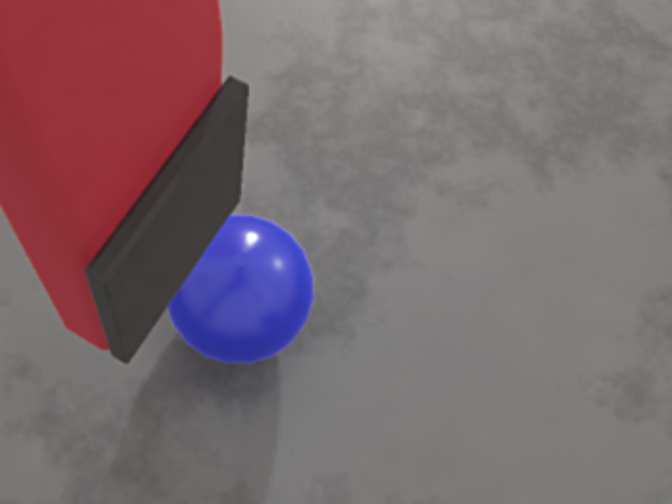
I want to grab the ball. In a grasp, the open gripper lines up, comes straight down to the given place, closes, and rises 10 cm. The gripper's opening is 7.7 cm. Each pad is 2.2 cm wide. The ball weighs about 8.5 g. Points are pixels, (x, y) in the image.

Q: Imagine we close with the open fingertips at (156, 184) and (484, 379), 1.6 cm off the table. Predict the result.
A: It's held firmly, and lifts cleanly.
